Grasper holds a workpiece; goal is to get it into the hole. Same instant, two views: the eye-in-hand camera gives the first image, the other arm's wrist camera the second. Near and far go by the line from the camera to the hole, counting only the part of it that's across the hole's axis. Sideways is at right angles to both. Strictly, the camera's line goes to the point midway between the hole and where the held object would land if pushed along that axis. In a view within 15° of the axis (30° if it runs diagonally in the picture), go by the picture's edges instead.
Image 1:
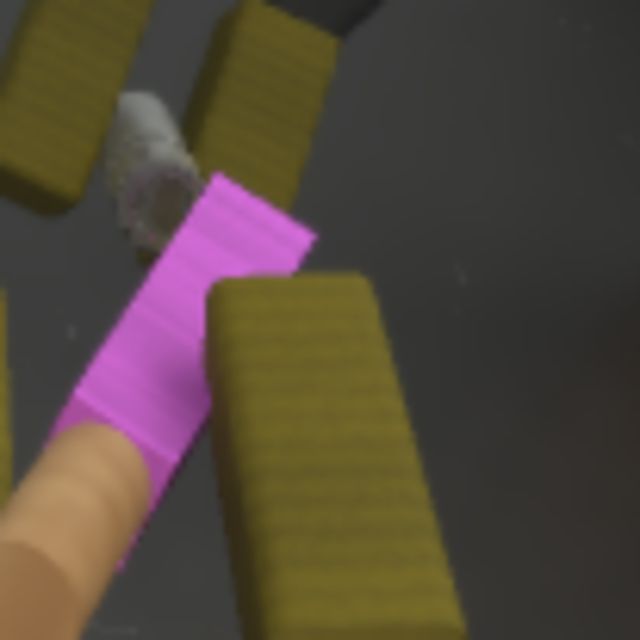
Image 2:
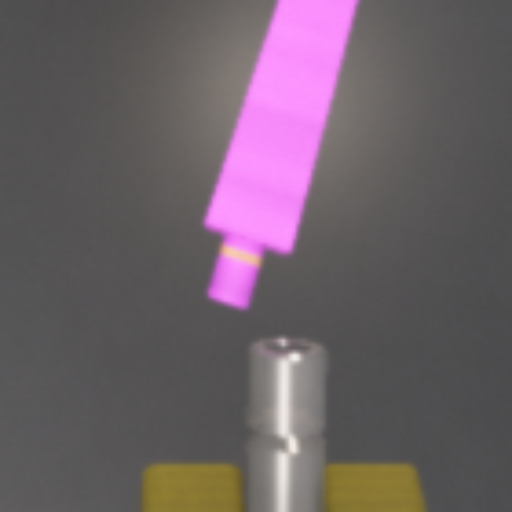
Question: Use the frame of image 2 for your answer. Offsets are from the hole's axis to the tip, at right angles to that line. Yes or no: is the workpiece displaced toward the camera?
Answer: Yes
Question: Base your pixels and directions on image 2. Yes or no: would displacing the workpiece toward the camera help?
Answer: No
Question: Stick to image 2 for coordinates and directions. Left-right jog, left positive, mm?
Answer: -5 mm
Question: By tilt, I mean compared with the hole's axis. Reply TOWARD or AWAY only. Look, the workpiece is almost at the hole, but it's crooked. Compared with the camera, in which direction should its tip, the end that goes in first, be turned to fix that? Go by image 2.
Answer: AWAY
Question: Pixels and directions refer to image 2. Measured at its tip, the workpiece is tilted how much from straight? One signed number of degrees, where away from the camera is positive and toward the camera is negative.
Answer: -10°
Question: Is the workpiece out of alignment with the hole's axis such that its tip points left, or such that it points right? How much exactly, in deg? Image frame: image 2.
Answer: 16° left
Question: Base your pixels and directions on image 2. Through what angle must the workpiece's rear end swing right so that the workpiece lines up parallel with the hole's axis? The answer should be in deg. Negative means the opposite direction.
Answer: -16
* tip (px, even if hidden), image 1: (253, 231)
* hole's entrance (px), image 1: (163, 207)
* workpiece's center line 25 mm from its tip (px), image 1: (180, 347)
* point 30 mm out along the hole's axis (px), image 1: (220, 348)
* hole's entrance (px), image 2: (287, 346)
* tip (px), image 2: (226, 302)
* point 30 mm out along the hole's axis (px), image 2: (291, 10)
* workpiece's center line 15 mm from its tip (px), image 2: (275, 138)
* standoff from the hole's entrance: 4 mm
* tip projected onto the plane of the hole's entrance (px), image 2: (225, 350)
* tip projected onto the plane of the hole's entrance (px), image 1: (245, 215)
